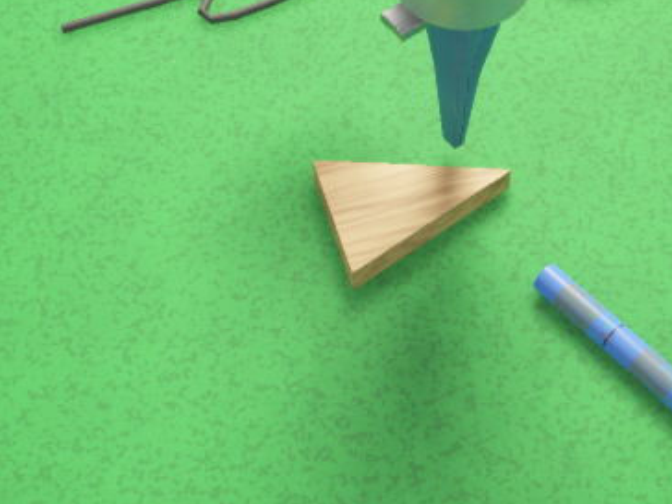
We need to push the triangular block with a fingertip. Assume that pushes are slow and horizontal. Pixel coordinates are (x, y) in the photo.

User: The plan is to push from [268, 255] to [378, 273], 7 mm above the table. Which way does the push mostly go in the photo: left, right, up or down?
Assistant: right

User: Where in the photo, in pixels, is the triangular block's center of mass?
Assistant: [392, 208]

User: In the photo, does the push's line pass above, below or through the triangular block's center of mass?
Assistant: Below it

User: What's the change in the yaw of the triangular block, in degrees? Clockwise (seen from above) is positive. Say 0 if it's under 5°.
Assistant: -21
